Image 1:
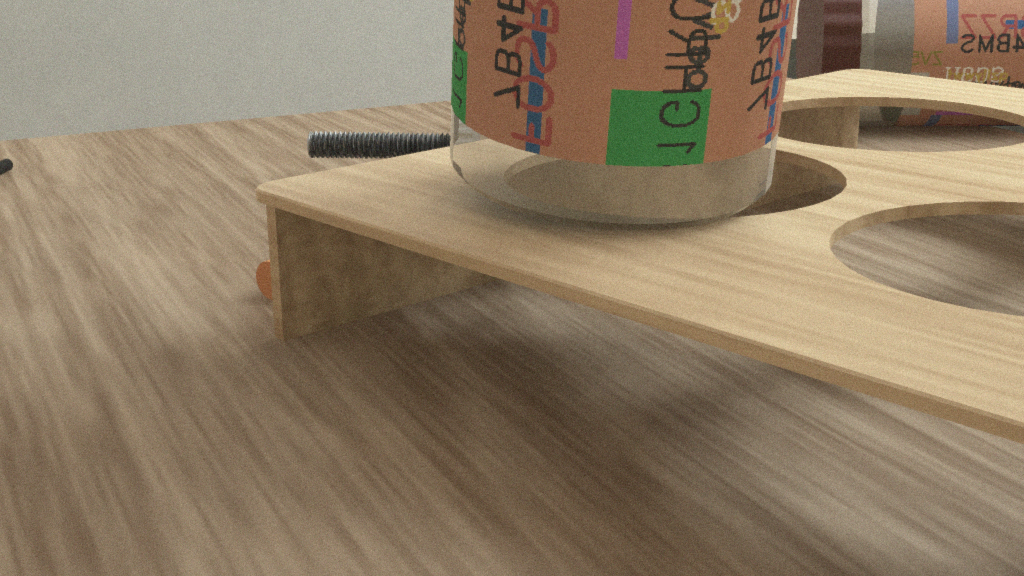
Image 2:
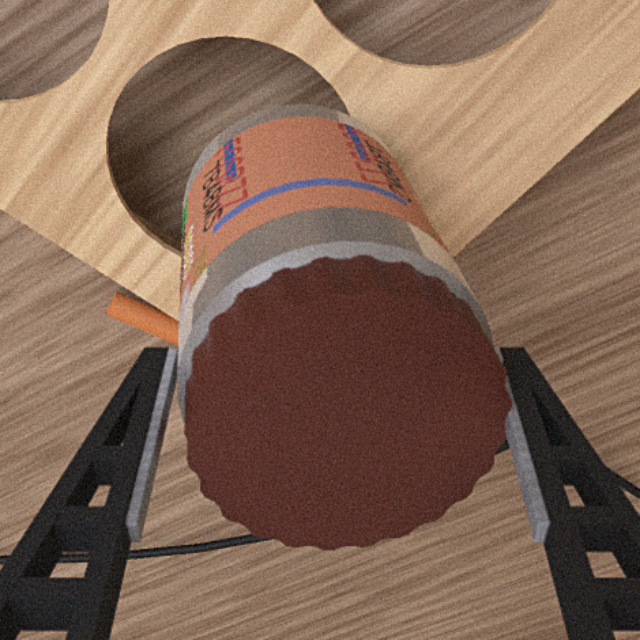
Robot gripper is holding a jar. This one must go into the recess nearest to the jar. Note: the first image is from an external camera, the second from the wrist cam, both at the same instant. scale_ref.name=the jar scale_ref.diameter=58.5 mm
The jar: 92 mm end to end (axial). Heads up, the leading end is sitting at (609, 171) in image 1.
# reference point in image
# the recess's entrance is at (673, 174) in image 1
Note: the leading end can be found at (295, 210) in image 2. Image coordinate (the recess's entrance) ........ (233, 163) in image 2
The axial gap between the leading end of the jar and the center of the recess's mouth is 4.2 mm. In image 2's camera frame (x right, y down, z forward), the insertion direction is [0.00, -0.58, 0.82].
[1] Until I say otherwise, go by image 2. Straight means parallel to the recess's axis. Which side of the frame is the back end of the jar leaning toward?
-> Right
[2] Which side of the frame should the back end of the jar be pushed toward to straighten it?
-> Left
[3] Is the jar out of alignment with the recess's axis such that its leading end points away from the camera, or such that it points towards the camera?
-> Away
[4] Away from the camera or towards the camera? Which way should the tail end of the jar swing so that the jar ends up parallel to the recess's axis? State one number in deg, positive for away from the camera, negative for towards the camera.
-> 5
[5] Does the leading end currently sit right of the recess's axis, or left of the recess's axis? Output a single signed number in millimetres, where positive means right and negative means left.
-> 17.5
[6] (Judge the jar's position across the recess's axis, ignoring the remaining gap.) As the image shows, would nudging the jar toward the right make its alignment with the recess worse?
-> Yes
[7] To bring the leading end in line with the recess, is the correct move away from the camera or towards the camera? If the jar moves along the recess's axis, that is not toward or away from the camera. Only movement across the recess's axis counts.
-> Towards
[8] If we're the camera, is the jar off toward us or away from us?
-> away from us
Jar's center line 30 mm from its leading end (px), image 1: (623, 8)
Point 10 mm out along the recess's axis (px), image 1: (674, 123)
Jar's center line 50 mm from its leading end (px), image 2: (319, 307)
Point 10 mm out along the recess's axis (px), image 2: (230, 181)
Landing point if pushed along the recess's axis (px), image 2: (295, 203)
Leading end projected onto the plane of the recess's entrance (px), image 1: (609, 193)
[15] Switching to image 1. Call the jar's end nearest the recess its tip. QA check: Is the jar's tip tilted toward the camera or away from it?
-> The tip is tilted 8° away from the camera.
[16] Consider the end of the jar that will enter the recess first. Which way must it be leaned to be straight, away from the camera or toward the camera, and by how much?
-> Toward the camera, 8°
